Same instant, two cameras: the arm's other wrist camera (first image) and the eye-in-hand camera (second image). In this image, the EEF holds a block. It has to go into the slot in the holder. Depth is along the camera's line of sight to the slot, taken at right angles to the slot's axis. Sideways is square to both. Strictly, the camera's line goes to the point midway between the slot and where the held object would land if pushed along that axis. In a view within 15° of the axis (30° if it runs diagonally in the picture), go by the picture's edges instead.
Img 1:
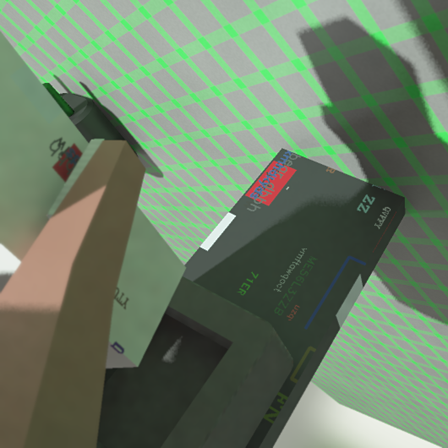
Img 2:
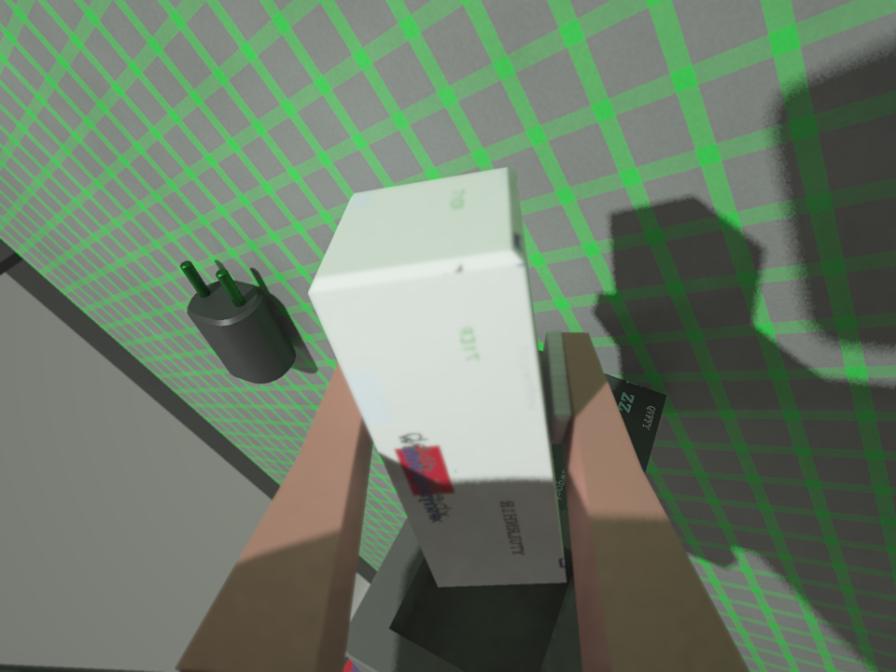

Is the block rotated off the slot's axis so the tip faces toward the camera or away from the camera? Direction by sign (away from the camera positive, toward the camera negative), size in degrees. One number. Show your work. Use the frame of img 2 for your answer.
Tip at (500, 529)
50 mm back along its center line: (437, 282)
If it were straight, that would be at (531, 339)
The difference has a component of 54.0 px away from the camera
At about 7.21 px/mm, that's 54.0 / 7.21 = 7.5 mm
Its back end leans asin(7.5 / 50) = 9° that way, so its tip points toward the camera
So: -9
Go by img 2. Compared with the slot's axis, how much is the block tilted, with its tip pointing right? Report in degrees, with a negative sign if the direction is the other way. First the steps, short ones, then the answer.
Tip at (500, 529)
50 mm back along its center line: (437, 282)
If it were straight, that would be at (531, 339)
The difference has a component of 106.0 px left
At about 9.67 px/mm, that's 106.0 / 9.67 = 11.0 mm
Its back end leans asin(11.0 / 50) = 13° that way, so its tip points right
So: 13
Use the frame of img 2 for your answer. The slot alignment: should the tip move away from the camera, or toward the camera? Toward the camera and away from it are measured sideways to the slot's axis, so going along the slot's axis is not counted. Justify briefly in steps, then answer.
Img 2: tip at (500, 529), slot at (489, 590)
Img 1: tip at (119, 318), slot at (137, 374)
Let g be the gap along the axis, d the offset away from img 2's camera, and s the offset to the right in img 2
s ≈ 0.4 mm
In img 2 it looks 9.6 mm out along the axis: 0.26 g + 0.97 d - 0.01 s = 9.6
In img 1 it looks 8.9 mm out along the axis: 0.51 g + 0.21 d - 0.83 s = 8.9
Solving: g = 15.8 mm, d = 5.7 mm
So: toward
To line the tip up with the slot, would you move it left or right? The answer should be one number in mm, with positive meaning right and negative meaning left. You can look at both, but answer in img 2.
-0.4
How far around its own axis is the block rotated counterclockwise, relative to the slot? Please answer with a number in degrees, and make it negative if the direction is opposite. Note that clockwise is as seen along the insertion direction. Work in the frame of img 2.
24
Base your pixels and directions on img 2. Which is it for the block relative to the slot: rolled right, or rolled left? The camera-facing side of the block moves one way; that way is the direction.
right
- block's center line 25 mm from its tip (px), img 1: (27, 230)
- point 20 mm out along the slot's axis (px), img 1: (86, 341)
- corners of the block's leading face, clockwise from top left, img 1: (103, 280), (182, 274), (138, 364), (47, 368)
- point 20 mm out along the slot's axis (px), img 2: (494, 554)
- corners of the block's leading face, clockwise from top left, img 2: (451, 487), (550, 480), (560, 579), (445, 583)
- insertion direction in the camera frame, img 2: [0.02, 0.64, 0.77]
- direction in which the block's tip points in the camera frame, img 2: [0.20, 0.76, 0.62]
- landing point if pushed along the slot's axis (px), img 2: (496, 559)
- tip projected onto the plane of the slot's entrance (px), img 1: (154, 346)
